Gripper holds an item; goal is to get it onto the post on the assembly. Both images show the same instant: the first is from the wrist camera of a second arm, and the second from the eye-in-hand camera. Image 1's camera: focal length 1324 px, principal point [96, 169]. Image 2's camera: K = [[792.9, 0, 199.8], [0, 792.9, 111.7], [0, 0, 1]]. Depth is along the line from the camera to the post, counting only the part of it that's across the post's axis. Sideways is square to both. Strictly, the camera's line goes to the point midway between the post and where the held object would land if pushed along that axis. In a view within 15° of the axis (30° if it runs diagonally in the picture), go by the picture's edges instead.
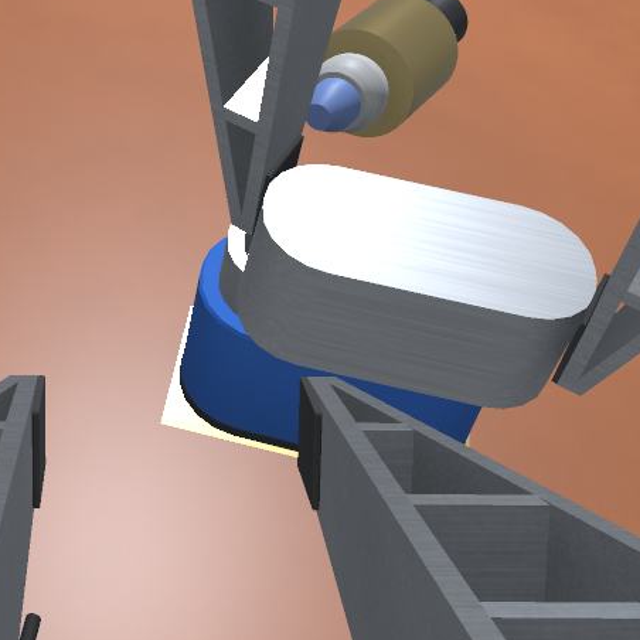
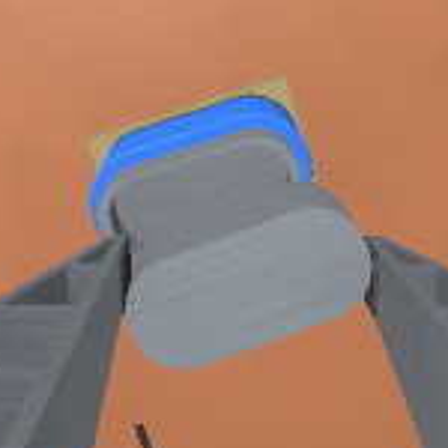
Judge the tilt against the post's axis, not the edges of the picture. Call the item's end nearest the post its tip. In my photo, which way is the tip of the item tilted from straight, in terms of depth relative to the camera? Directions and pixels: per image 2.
Away from the camera
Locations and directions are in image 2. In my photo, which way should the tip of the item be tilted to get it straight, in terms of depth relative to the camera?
Toward the camera
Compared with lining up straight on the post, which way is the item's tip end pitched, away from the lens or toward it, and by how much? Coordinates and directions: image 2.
Away from the lens, 1.7°
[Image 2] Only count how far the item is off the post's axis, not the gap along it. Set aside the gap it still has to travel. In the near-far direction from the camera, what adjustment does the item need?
Move it nearer the camera.
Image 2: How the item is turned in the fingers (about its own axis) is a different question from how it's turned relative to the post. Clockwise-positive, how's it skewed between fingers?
-21.0°
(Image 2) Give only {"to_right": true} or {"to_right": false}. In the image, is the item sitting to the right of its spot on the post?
{"to_right": true}
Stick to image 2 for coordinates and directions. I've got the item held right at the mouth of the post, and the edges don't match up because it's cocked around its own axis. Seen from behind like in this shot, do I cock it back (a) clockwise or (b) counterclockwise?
a
